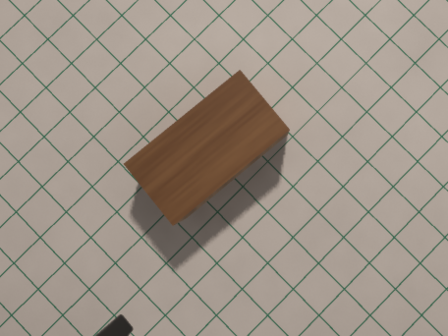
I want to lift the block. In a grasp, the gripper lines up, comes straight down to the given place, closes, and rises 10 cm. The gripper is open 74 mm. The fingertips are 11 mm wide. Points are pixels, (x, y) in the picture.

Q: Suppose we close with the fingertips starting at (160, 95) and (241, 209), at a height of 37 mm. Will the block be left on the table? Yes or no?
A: Yes
